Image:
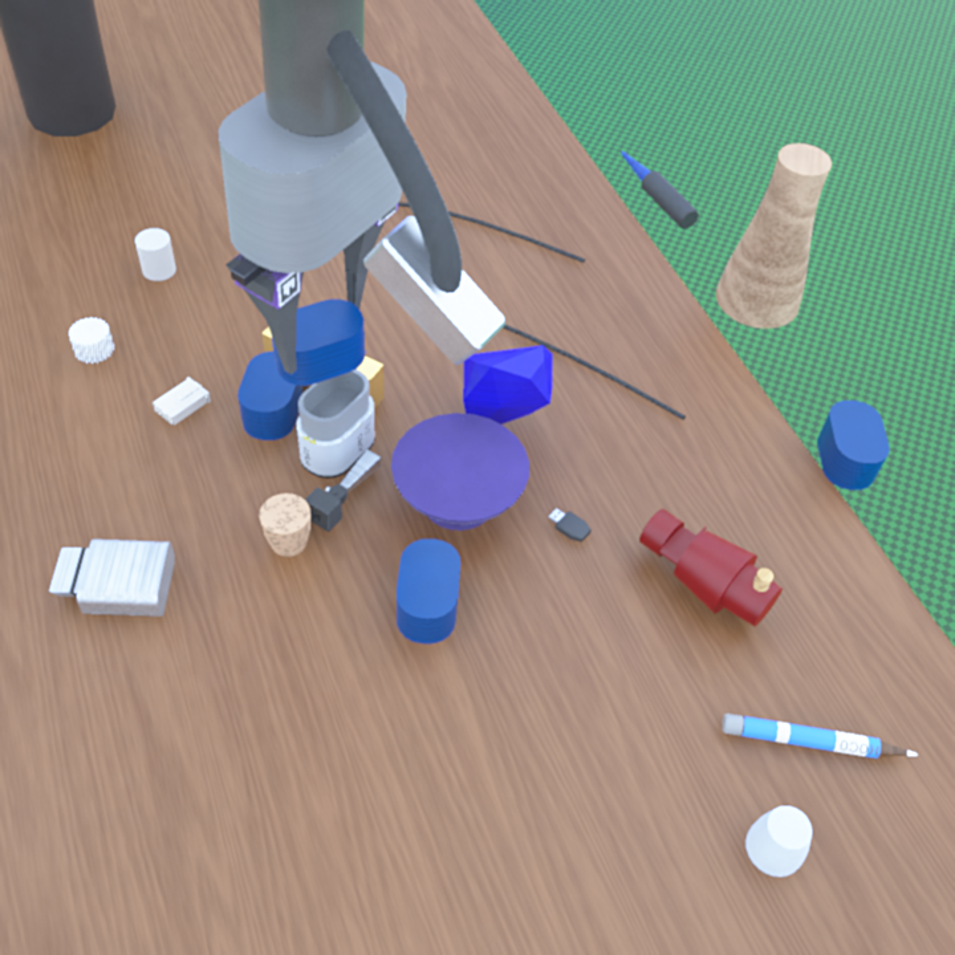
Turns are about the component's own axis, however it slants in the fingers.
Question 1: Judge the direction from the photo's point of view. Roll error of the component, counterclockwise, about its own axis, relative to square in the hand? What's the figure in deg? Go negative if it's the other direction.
-27.9
